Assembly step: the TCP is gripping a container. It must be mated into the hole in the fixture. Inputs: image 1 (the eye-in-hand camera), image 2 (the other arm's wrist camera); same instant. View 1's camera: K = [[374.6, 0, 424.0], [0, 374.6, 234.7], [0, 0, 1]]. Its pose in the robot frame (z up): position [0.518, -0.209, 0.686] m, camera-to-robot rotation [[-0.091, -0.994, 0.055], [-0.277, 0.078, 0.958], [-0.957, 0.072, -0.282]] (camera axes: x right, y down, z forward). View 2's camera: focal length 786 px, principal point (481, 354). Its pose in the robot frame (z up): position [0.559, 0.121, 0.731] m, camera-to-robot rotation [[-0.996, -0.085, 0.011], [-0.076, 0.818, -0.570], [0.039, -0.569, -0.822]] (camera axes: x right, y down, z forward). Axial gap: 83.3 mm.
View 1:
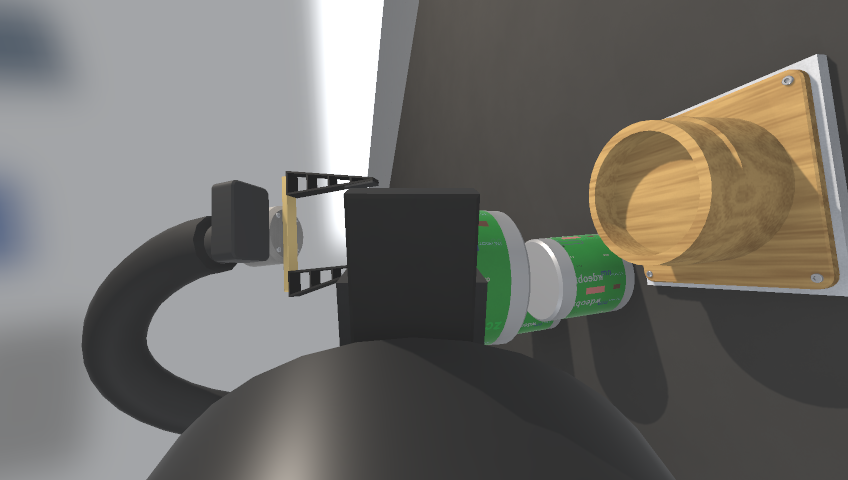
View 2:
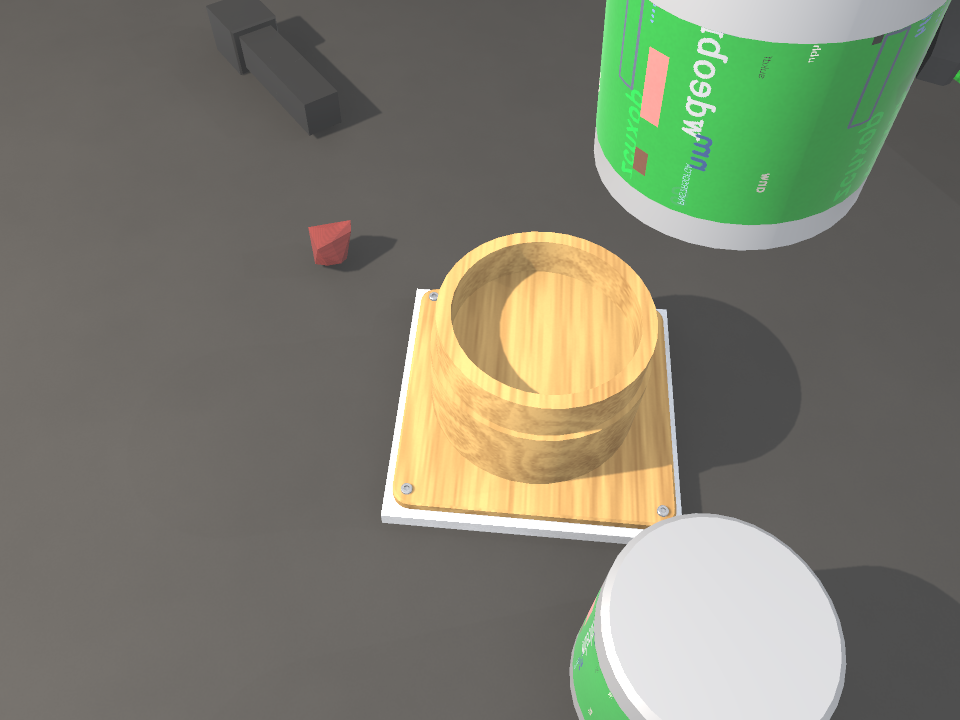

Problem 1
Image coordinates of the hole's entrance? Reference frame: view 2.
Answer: (546, 313)
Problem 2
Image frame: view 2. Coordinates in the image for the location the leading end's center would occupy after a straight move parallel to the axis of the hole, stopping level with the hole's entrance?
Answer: (652, 348)
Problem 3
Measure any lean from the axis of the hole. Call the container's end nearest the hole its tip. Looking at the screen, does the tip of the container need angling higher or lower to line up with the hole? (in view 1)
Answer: Higher
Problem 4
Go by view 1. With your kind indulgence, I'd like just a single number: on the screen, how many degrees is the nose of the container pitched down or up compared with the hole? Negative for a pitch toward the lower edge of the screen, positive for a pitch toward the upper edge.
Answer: -5°
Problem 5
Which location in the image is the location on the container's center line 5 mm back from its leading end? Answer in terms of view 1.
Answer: (488, 276)
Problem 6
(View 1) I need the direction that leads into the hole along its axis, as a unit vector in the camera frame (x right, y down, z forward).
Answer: [0.96, -0.07, 0.28]
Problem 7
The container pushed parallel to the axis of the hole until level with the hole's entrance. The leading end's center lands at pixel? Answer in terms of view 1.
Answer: (630, 261)
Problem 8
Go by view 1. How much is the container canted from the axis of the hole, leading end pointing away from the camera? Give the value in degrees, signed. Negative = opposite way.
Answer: -1
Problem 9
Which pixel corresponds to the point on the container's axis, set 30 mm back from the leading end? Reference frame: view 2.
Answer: (752, 53)
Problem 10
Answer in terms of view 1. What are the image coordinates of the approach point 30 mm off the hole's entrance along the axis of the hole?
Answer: (593, 196)
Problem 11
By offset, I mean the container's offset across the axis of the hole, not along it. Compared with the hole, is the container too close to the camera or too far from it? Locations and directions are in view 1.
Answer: Too far
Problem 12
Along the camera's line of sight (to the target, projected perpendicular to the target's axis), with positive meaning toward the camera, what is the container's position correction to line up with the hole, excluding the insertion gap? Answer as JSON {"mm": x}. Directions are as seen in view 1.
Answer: {"mm": 10.4}
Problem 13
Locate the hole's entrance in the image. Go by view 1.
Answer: (639, 194)
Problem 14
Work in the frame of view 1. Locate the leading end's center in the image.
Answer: (497, 276)
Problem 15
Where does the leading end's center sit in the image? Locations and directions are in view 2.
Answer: (724, 158)
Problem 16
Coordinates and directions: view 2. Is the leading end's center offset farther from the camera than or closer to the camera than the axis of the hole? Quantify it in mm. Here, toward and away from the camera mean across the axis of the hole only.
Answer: Closer, 3.3 mm
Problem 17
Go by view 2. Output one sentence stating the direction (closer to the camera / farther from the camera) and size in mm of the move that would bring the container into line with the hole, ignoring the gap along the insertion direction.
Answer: Move it 3.3 mm farther from the camera.
